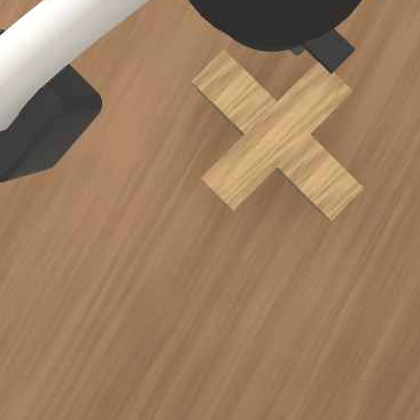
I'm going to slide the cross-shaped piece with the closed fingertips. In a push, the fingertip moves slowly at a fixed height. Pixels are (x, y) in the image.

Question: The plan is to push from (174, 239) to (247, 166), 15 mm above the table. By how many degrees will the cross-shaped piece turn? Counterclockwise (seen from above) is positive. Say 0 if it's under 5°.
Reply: 0
